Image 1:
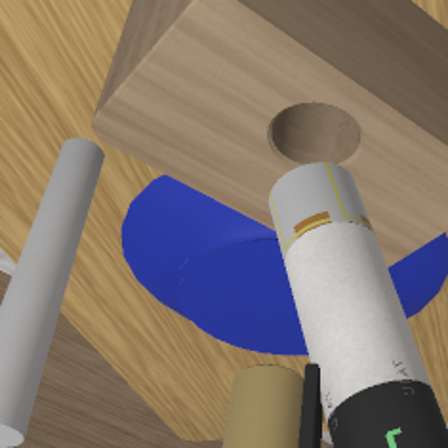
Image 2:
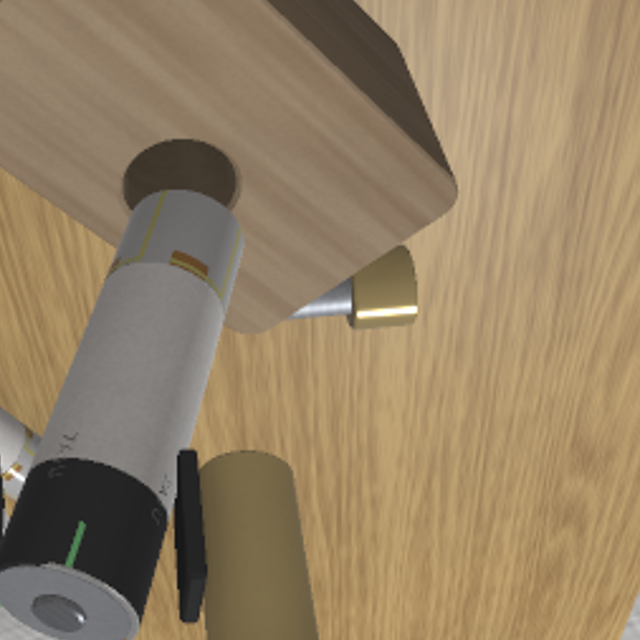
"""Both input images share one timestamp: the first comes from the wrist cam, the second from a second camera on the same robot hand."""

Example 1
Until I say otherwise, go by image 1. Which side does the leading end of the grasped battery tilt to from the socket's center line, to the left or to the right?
left
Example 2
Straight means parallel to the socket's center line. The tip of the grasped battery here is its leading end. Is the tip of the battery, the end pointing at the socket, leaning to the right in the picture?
No
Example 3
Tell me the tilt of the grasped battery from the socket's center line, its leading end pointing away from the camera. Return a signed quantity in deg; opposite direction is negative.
4.1
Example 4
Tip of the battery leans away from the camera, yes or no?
Yes
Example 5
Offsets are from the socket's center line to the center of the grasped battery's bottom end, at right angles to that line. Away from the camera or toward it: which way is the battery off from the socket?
away
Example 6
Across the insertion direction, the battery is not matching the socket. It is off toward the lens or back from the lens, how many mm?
Back from the lens, 2.0 mm.
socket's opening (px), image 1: (315, 138)
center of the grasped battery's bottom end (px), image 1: (312, 193)
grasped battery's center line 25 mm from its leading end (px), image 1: (342, 288)
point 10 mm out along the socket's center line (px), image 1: (313, 173)
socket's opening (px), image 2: (179, 188)
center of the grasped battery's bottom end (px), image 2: (186, 233)
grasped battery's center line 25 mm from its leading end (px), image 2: (147, 350)
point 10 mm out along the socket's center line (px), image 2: (183, 227)
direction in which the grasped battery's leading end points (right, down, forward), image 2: [0.28, -0.68, 0.68]
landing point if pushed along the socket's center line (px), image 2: (180, 179)
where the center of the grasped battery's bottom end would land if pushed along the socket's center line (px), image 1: (316, 145)
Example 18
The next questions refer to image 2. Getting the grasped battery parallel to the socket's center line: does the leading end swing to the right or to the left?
left
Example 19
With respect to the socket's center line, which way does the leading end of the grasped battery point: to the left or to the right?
right
